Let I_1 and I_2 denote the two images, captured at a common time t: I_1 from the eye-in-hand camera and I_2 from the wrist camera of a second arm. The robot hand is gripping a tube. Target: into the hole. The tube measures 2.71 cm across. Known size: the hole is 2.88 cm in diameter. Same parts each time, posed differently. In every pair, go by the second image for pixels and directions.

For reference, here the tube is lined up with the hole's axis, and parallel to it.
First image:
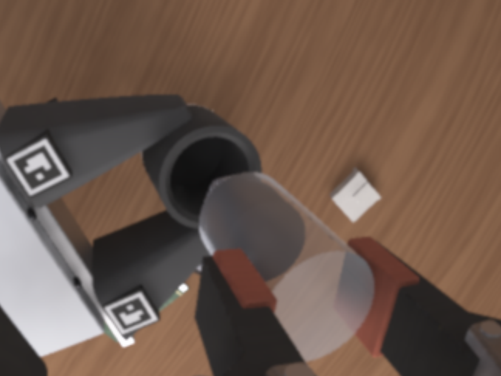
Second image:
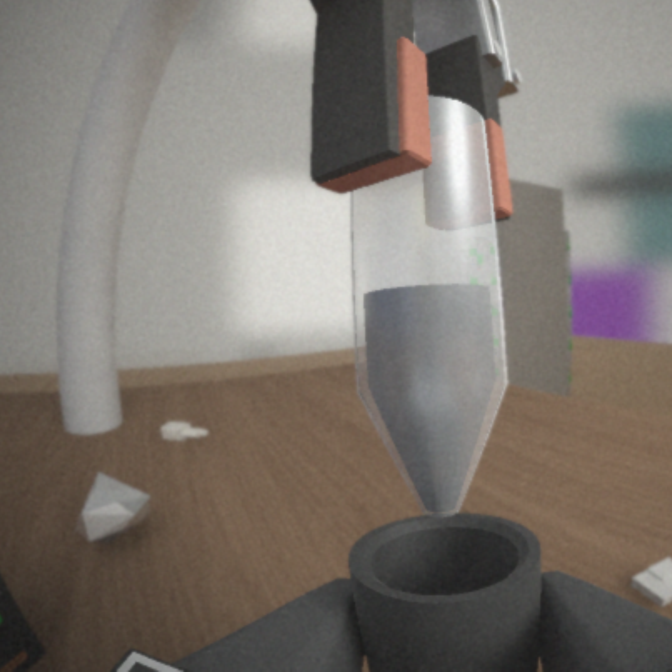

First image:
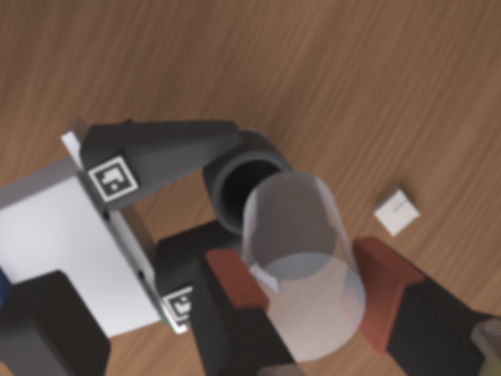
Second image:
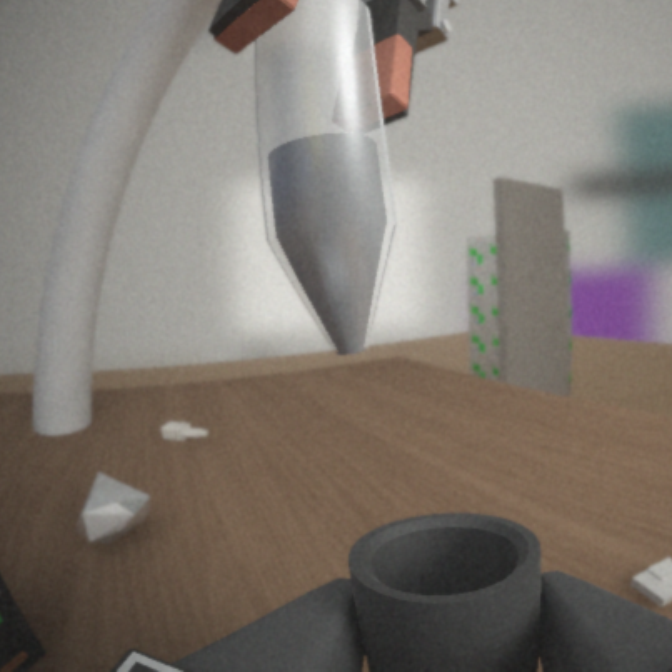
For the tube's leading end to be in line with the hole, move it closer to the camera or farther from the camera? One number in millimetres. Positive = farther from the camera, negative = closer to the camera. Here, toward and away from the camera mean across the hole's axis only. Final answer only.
-10.9
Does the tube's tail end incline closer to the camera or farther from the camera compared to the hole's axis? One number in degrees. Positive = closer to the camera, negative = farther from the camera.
10
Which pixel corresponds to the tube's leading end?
(351, 351)
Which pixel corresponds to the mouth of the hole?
(444, 549)

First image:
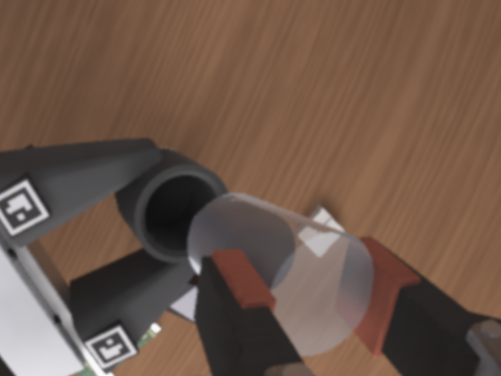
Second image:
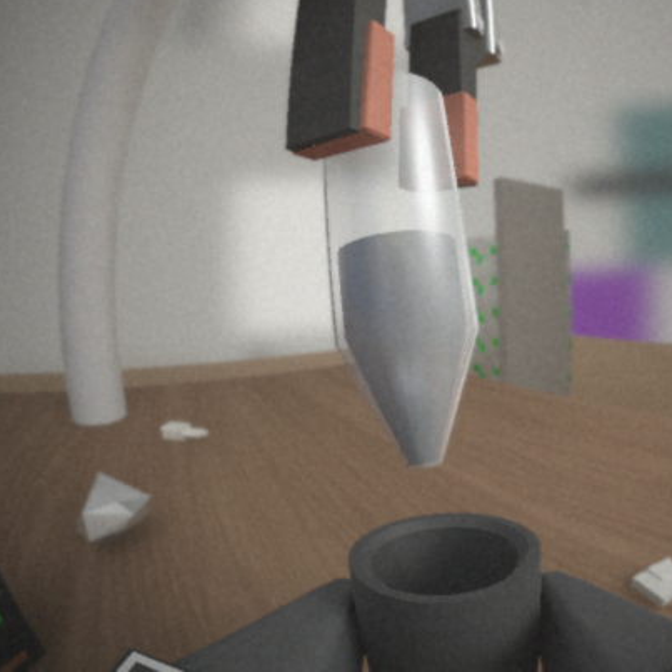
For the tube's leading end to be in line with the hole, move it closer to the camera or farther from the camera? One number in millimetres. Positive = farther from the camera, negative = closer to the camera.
-1.8
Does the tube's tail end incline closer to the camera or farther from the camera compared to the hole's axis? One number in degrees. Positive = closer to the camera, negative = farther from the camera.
-3
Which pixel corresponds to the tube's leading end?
(423, 463)
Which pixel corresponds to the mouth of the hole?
(444, 549)
